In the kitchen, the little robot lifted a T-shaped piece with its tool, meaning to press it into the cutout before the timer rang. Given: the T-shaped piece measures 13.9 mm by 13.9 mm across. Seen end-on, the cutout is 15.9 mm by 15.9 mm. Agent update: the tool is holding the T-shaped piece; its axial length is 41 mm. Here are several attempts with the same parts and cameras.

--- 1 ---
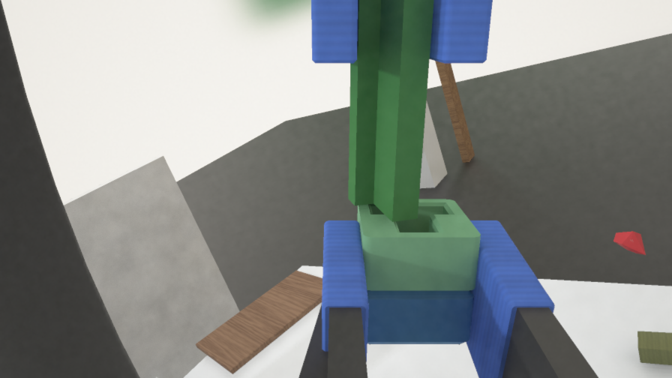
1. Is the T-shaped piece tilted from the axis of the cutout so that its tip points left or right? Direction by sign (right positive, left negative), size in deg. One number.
-1
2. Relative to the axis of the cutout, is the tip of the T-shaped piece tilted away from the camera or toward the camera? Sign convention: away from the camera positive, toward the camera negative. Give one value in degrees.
3
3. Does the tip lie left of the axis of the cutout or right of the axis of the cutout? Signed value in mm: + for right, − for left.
-4.7
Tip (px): [390, 207]
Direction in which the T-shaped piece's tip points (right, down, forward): [0.00, 0.93, 0.36]

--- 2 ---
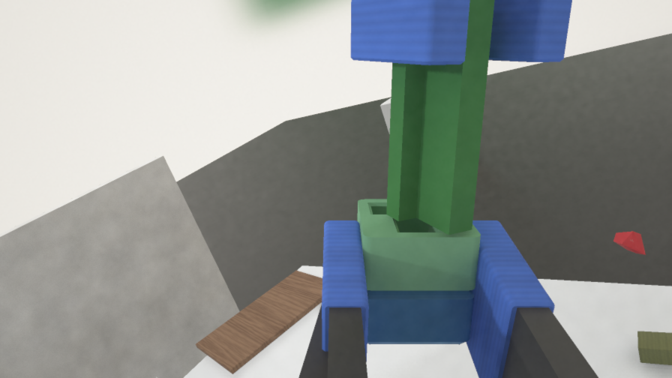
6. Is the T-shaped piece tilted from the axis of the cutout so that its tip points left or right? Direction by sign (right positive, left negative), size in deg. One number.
0
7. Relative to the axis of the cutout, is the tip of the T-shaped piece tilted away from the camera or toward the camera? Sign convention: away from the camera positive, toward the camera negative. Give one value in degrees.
0
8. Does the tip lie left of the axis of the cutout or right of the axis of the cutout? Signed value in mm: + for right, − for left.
4.5
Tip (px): [436, 220]
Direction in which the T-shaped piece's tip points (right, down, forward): [0.00, 0.95, 0.31]

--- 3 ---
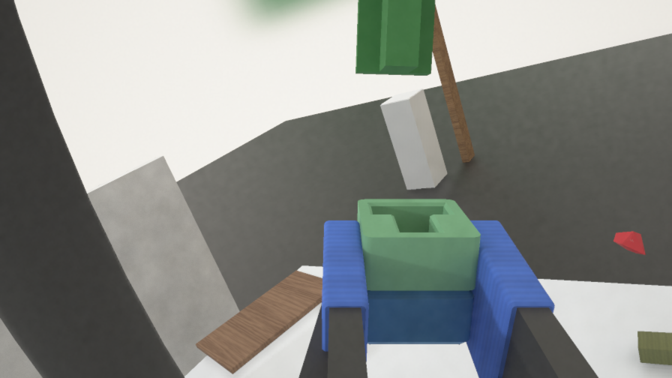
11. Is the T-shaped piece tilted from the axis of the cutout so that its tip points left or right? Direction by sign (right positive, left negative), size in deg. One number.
0
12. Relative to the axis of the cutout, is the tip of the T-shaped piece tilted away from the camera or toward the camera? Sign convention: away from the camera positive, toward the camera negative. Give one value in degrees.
-10
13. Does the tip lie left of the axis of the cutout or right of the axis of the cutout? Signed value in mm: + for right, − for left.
-4.6
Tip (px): [396, 70]
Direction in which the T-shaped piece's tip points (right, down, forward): [-0.03, 0.99, 0.14]

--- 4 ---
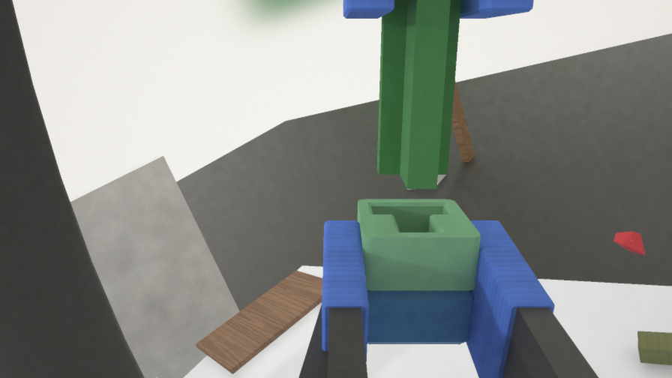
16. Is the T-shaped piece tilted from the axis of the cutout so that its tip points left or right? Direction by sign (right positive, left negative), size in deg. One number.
0
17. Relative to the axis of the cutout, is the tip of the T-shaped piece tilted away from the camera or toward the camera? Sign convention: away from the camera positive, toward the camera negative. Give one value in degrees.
0
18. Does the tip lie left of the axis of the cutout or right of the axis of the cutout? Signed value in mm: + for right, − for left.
0.0
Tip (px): [415, 178]
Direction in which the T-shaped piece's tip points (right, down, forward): [0.00, 0.95, 0.31]

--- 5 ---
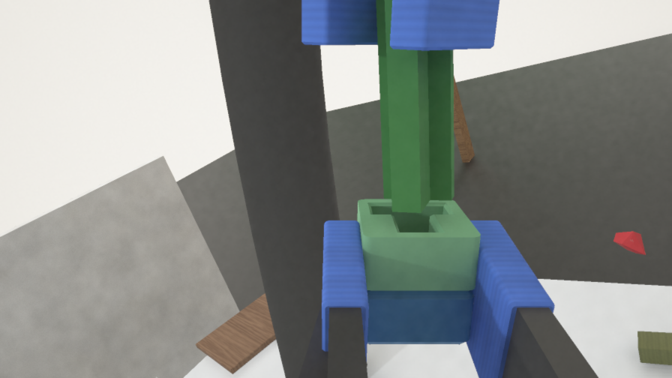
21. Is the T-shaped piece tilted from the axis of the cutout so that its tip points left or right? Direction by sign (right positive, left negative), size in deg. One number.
4
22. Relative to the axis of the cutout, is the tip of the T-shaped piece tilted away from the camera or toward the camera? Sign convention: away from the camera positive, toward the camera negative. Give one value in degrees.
-4
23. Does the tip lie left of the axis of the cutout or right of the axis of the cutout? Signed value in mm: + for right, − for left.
0.0
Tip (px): [414, 203]
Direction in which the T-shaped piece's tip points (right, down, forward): [0.06, 0.97, 0.22]

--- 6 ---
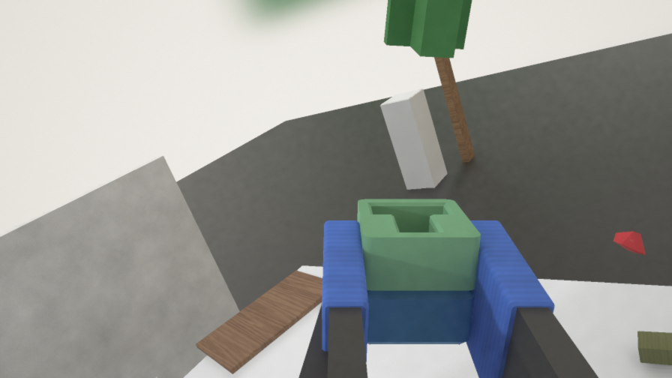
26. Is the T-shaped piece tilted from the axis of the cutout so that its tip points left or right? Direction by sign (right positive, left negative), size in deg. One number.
-5
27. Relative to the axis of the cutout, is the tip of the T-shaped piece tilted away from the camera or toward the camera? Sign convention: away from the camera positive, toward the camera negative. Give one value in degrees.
8
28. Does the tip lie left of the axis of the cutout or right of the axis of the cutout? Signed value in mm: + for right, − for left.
0.9
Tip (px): [428, 50]
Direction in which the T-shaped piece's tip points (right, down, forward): [-0.05, 0.90, 0.44]

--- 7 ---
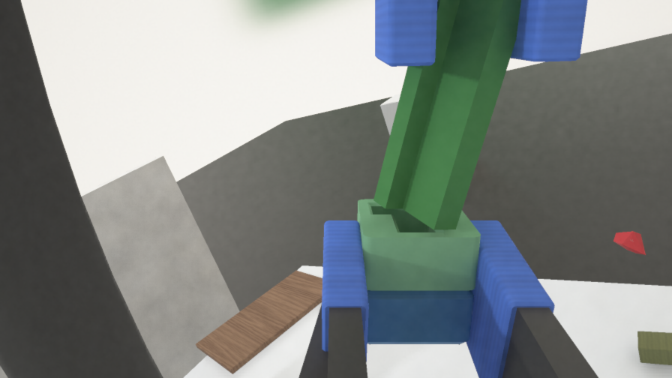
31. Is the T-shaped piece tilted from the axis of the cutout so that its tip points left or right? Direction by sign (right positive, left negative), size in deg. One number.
-12
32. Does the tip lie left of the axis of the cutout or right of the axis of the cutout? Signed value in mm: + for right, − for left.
1.6
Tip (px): [421, 214]
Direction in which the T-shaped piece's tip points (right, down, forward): [-0.21, 0.93, 0.30]

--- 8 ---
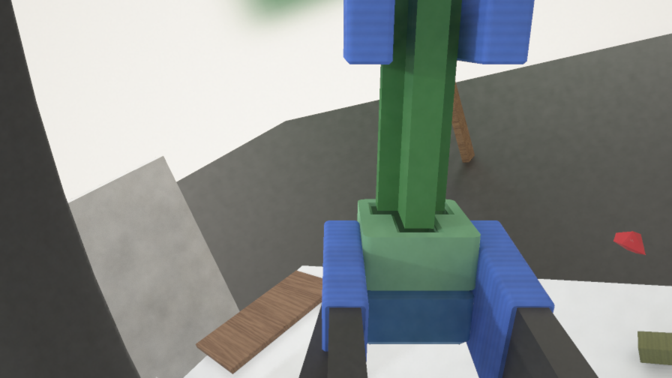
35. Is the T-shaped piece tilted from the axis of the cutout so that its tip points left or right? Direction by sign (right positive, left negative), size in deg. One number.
0
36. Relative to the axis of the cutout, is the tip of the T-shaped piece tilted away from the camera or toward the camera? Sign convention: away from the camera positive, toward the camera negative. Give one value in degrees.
0
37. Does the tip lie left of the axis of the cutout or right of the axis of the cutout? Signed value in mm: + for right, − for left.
0.0
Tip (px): [413, 215]
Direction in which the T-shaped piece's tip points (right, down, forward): [0.00, 0.95, 0.31]
